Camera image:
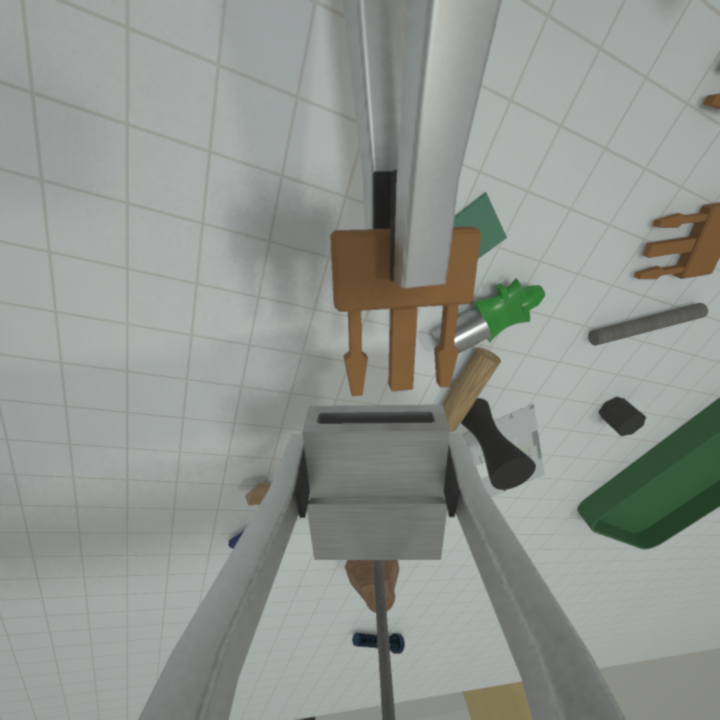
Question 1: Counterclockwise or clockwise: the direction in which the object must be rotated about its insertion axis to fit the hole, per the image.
clockwise

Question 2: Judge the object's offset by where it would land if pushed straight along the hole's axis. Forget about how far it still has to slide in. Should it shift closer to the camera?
Yes

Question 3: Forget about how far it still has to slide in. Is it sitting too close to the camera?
No

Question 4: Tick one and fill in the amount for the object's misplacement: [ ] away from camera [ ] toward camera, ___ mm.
Away from camera, 5.1 mm

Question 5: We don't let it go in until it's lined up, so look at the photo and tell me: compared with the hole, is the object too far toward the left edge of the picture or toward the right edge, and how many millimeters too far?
Toward the right edge, 7.4 mm

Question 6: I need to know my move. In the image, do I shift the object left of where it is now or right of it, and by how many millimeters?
Left of it, 7.4 mm

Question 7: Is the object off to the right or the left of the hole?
It's off to the right.

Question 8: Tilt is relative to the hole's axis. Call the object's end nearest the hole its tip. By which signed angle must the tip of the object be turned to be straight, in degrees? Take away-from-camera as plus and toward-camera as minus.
+2.3°

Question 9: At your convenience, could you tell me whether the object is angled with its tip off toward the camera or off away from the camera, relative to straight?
Toward

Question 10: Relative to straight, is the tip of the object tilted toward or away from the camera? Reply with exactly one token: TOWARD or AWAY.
TOWARD

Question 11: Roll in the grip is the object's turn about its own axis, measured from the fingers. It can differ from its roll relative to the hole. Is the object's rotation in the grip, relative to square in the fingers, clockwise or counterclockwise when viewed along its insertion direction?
Clockwise

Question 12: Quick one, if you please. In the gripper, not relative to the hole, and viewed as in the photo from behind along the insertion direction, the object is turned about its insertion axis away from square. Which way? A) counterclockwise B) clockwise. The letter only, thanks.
B
